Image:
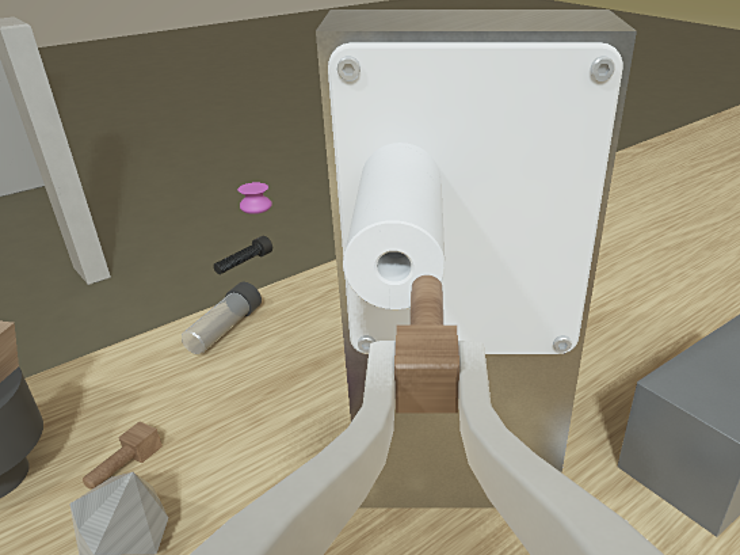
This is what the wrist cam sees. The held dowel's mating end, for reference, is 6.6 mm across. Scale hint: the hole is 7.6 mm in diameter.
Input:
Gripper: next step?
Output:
Shift the held dowel 7.2 mm to the left. Then slide it straight in.

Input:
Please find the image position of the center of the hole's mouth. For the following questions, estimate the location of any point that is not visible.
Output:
[394, 268]

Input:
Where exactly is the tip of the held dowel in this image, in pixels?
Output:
[426, 286]

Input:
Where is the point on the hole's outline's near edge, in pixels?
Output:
[394, 252]

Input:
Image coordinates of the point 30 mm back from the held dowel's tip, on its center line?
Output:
[426, 376]

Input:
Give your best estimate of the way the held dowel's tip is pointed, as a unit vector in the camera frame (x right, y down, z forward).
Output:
[0.00, -0.57, 0.82]

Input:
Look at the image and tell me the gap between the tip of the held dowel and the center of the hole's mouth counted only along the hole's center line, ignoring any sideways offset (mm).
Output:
7.0 mm

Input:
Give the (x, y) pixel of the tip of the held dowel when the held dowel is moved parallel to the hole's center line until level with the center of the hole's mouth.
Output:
[426, 269]

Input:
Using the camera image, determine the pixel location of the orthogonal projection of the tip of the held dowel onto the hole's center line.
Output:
[392, 284]
